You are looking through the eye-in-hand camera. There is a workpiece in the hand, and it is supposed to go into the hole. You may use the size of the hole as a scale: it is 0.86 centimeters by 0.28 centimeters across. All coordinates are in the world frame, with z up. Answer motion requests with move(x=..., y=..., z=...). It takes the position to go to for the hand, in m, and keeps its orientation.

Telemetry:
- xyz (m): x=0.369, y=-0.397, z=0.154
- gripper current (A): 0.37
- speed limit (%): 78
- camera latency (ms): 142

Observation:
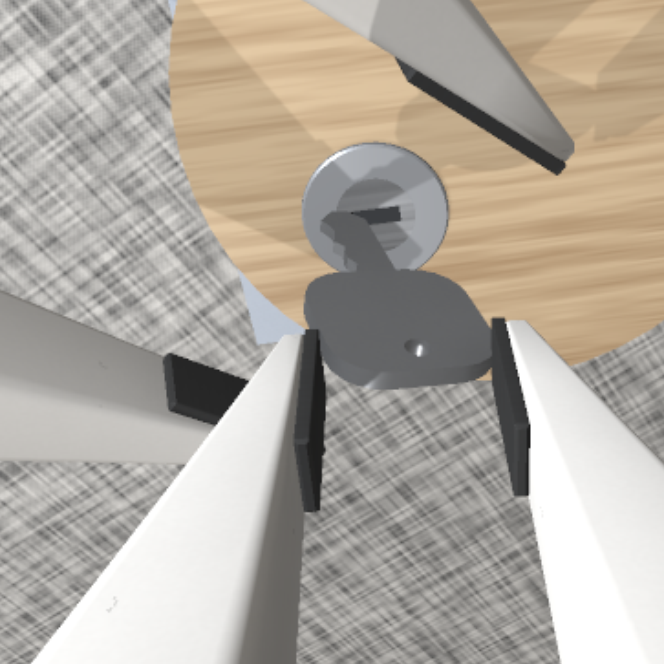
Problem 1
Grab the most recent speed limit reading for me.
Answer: 78%
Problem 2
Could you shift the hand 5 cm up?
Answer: move(x=0.369, y=-0.397, z=0.204)
